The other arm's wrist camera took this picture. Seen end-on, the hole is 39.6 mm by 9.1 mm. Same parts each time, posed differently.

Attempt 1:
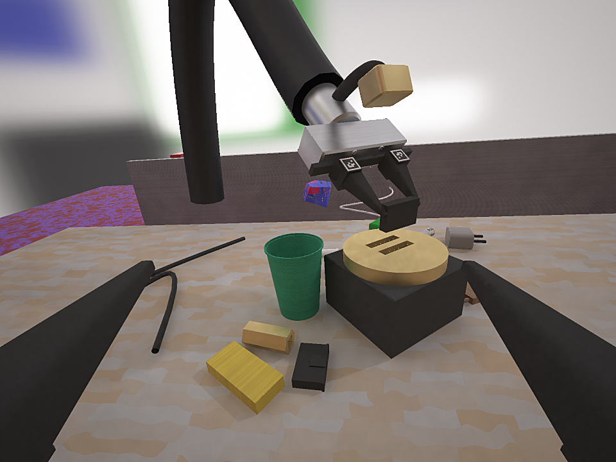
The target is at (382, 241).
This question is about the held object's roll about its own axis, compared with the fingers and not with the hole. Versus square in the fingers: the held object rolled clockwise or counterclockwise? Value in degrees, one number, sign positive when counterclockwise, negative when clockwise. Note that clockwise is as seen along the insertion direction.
0
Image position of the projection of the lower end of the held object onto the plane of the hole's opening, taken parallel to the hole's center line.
(396, 248)
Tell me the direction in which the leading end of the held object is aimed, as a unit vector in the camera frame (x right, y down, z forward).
[0.03, 0.92, 0.40]

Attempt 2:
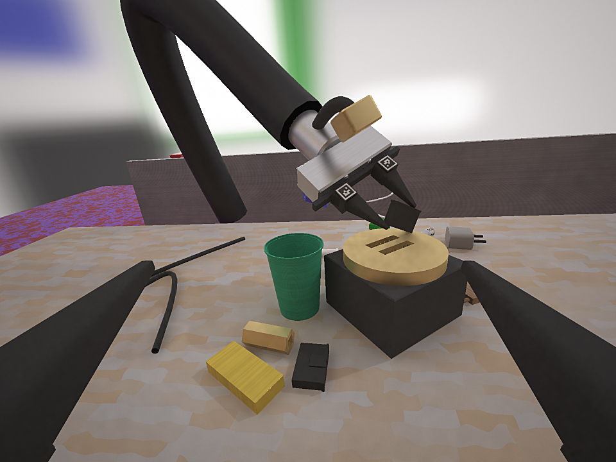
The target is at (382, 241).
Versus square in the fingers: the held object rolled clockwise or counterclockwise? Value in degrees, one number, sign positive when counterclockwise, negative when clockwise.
0
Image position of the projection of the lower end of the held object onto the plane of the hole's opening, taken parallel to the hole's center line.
(397, 236)
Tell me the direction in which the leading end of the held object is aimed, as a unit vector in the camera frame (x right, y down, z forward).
[-0.32, 0.94, 0.13]

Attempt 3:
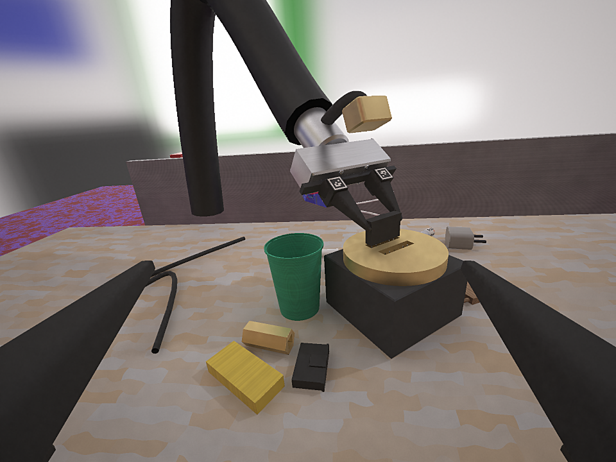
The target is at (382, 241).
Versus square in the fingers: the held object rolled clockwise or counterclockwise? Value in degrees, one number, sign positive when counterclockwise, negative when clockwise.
0
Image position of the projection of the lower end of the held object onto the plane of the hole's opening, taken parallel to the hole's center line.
(382, 241)
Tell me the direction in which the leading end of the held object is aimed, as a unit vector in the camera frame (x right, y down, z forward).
[0.07, 0.92, 0.38]
